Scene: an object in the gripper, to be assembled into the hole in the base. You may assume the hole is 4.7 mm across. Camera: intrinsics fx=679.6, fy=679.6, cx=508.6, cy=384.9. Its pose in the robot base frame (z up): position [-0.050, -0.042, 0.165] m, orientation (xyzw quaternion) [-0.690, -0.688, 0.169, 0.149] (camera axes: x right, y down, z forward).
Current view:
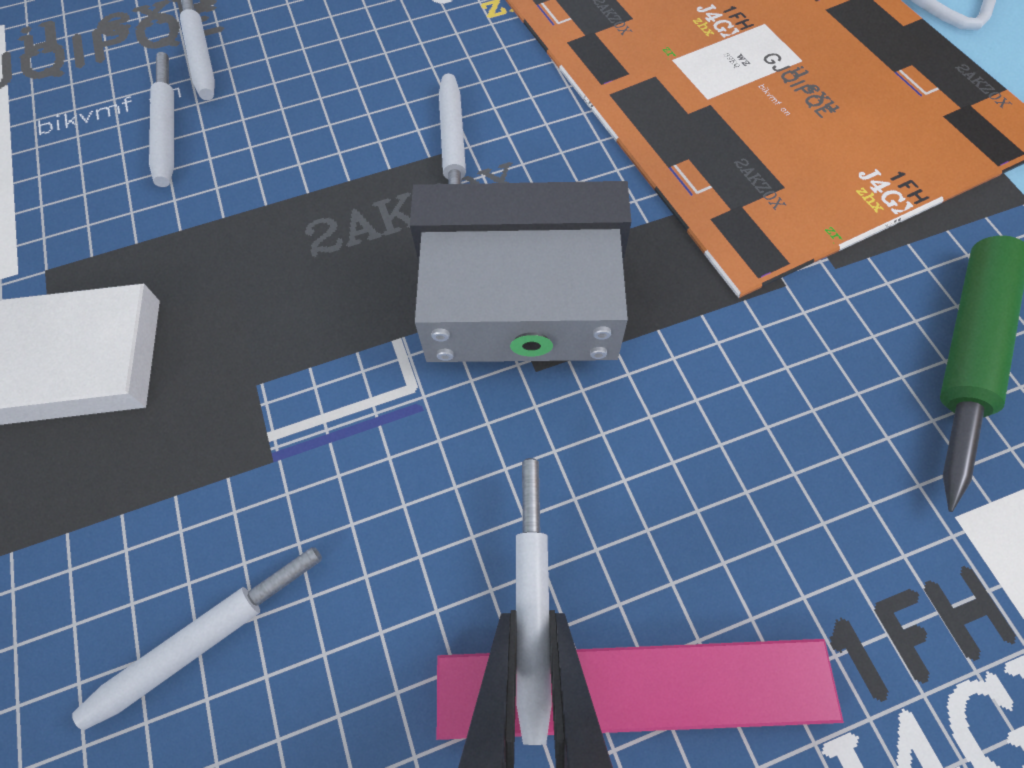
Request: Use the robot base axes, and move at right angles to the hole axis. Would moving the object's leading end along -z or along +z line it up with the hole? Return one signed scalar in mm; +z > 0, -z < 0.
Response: 6
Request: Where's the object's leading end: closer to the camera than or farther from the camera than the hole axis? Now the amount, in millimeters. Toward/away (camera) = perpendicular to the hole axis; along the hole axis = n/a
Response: farther, 6 mm
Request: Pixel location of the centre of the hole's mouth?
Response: (531,346)
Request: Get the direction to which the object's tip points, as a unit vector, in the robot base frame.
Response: [-1.00, 0.00, 0.02]
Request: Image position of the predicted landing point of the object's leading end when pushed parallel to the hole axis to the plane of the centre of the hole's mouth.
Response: (529,356)
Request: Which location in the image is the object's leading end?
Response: (530,459)
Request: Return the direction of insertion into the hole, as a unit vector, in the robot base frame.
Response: [-1.00, 0.00, 0.00]
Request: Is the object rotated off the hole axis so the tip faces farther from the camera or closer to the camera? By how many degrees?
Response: closer, 1 deg
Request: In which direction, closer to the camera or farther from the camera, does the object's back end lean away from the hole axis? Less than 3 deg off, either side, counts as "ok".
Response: ok
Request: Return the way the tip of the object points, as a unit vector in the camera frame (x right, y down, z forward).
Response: [0.00, -0.91, 0.42]
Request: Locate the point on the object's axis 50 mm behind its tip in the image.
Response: (533,691)
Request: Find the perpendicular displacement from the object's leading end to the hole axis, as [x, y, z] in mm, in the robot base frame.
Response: [0.0, 0.6, 5.5]
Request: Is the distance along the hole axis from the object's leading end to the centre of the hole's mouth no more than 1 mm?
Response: no
